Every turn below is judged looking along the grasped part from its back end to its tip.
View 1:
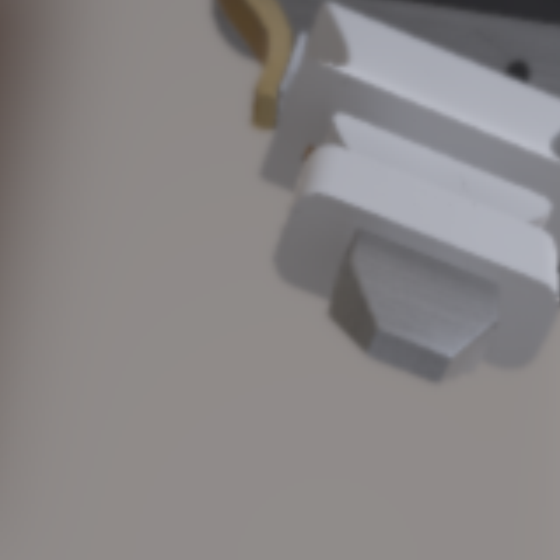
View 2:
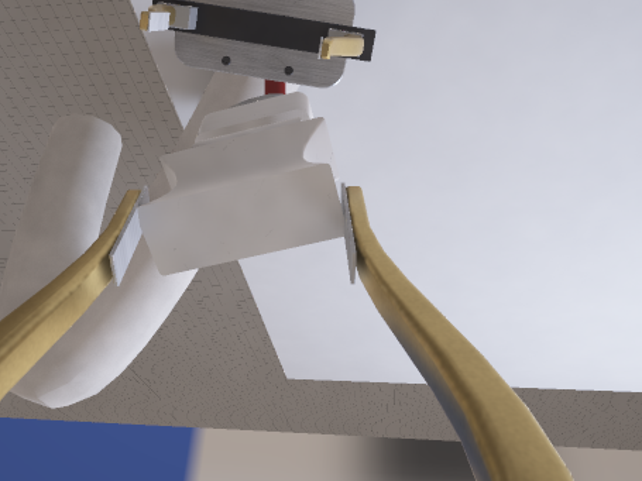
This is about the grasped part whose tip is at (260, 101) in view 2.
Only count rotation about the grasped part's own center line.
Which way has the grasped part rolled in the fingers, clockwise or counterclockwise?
counterclockwise
